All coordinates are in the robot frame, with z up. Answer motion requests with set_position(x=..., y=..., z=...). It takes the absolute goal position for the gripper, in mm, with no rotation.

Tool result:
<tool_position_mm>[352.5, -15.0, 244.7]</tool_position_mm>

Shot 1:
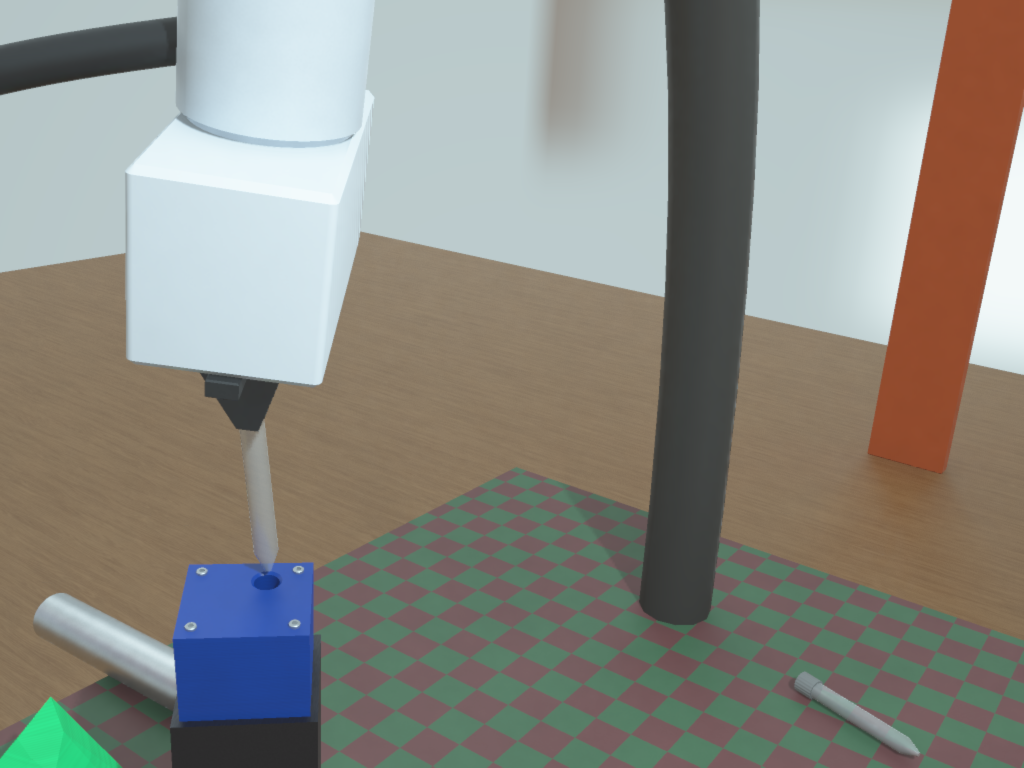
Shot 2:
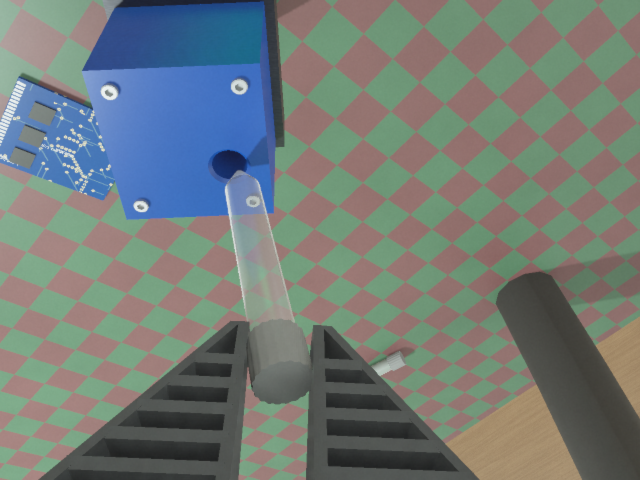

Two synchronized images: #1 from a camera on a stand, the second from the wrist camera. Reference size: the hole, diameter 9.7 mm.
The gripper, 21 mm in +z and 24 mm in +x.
set_position(x=376.5, y=-15.0, z=265.7)
